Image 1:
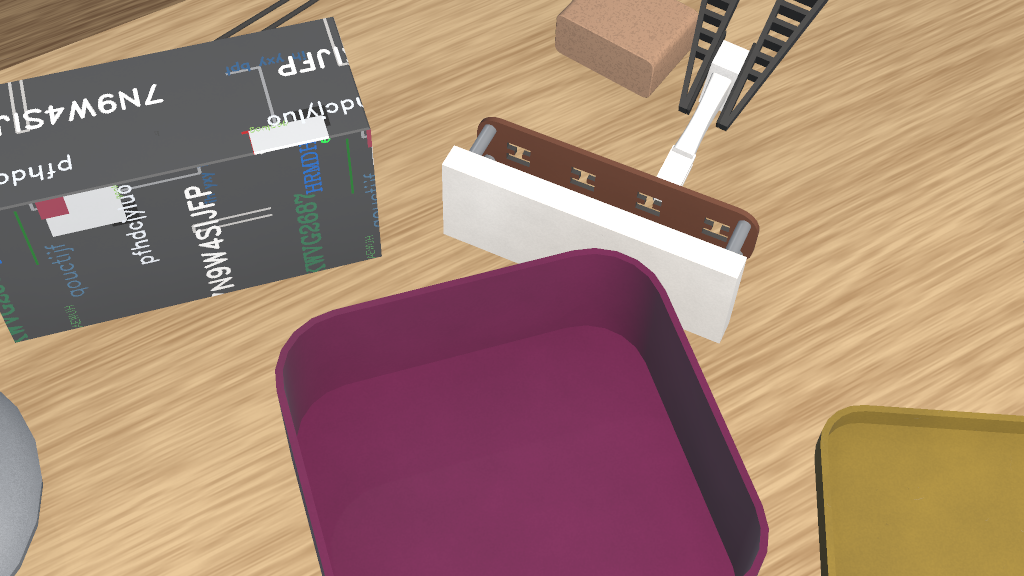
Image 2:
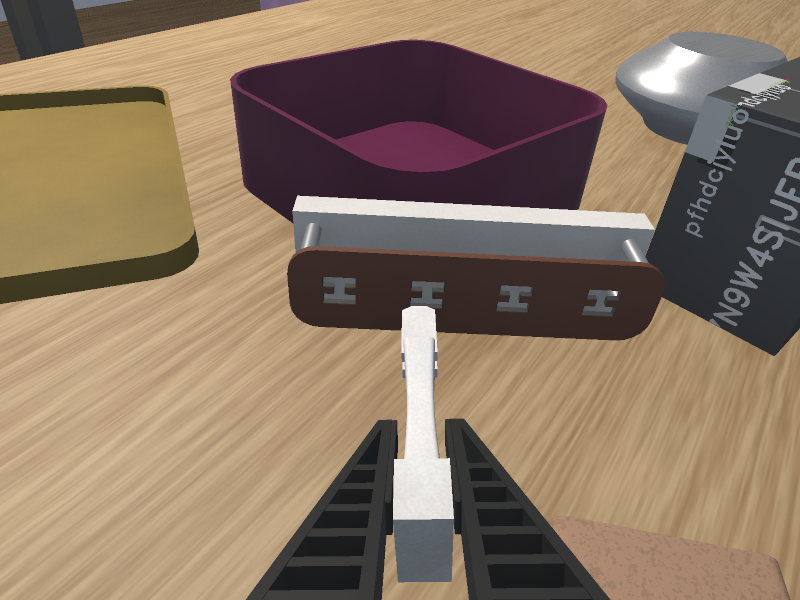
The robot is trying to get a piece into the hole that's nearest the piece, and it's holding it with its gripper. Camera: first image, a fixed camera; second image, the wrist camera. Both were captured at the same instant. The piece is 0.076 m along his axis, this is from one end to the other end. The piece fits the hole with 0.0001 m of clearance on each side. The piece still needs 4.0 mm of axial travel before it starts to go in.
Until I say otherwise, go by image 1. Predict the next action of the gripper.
Twist the piece 5 degrees clockwise, as seen from its back end. Move the piece 3 mm left and 3 mm towards the camera. Then push it straight in.
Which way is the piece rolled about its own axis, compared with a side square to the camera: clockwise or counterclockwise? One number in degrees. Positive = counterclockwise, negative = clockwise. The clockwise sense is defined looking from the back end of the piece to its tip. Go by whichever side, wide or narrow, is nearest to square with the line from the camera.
-5
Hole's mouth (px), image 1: (650, 199)
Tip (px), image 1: (659, 200)
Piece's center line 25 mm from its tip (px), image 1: (684, 153)
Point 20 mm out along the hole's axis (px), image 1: (670, 162)
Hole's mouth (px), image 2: (427, 295)
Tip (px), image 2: (418, 311)
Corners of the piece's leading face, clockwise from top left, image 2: (411, 306), (425, 305), (425, 317), (411, 317)
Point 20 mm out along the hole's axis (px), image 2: (429, 339)
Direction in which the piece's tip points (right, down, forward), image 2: [0.01, -0.62, 0.78]
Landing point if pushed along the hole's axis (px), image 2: (418, 303)
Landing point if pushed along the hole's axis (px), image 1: (656, 207)
